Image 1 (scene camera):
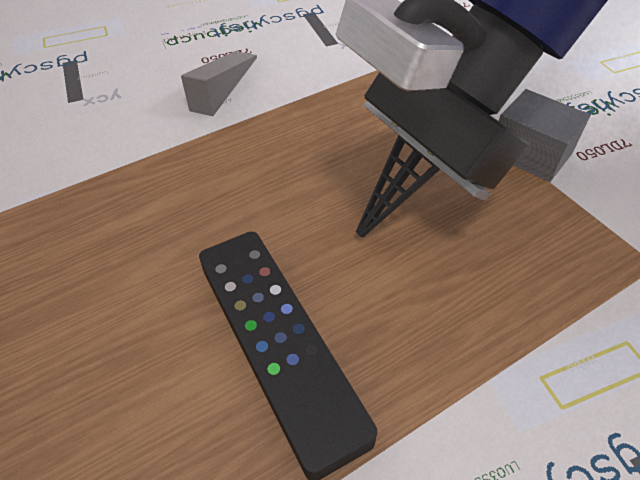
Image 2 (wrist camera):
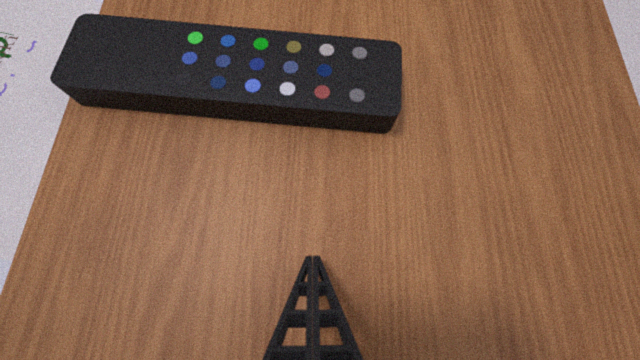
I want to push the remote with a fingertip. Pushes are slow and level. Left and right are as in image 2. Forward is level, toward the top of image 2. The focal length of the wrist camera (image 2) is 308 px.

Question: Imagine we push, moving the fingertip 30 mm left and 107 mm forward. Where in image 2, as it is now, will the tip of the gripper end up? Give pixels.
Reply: (255, 47)

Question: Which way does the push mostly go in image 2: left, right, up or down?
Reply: up

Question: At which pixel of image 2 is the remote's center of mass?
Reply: (236, 73)

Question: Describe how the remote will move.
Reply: It slides, and turns counterclockwise by about 20° (seen from above).

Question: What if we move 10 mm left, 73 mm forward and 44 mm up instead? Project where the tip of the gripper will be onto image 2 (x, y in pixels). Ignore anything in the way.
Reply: (284, 34)

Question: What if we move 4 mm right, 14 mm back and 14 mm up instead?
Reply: (323, 296)
